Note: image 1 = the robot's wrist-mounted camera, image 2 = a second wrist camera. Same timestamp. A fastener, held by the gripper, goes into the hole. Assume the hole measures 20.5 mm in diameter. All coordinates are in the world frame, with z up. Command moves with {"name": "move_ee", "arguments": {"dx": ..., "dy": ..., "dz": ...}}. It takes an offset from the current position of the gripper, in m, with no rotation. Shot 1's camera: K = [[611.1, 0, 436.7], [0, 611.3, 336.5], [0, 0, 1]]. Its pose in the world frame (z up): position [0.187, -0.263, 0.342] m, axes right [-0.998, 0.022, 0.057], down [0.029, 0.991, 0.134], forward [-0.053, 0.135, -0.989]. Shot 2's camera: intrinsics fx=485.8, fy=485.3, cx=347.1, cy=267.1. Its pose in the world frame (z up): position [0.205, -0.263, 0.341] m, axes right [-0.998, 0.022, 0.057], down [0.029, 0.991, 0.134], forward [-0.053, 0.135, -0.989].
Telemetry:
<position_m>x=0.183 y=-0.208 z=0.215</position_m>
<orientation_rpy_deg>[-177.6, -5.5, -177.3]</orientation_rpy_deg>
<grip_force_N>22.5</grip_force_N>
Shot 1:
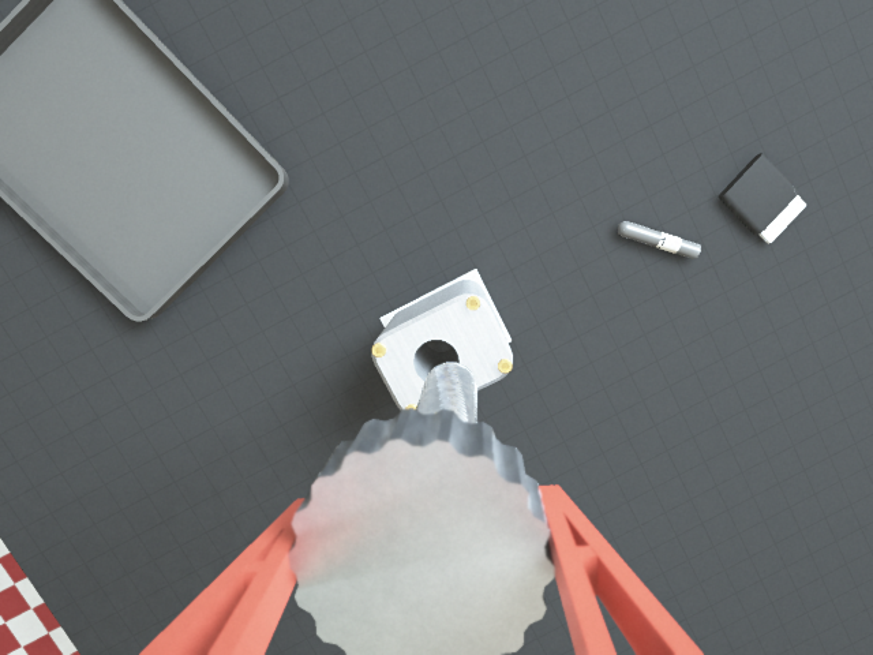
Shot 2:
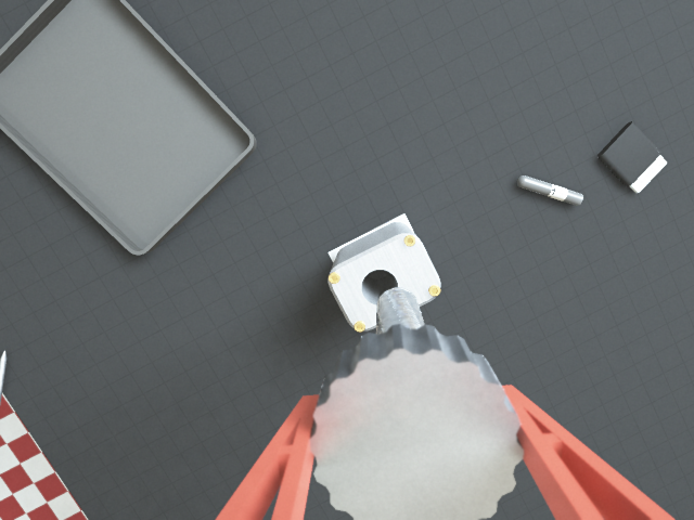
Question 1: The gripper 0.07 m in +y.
{"name": "move_ee", "arguments": {"dx": 0.000, "dy": 0.070, "dz": 0.000}}
